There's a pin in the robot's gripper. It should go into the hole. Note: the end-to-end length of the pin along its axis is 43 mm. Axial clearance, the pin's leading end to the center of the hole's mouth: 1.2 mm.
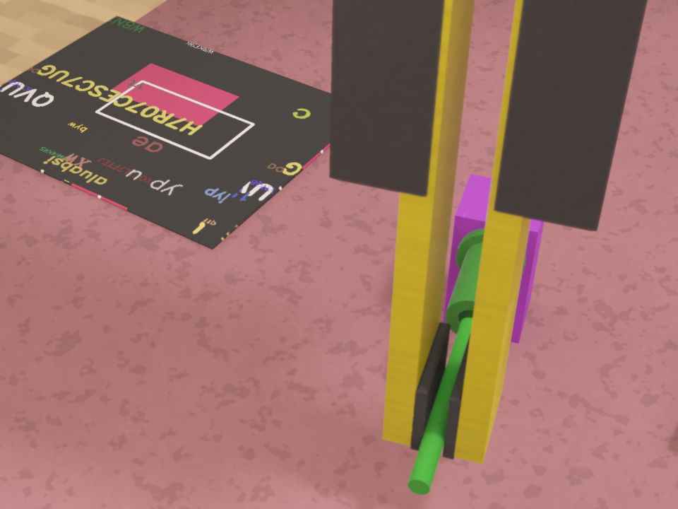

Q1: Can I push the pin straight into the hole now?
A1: Yes. It's lined up and straight, so guide it straight in.
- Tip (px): (470, 325)
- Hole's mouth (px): (471, 320)
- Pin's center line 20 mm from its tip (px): (448, 394)
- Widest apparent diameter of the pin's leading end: 20 px
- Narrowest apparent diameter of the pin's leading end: 14 px
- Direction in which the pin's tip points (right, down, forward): [0.29, -0.61, 0.73]
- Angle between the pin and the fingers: 90°
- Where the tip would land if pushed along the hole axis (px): (471, 321)
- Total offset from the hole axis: 0.1 mm
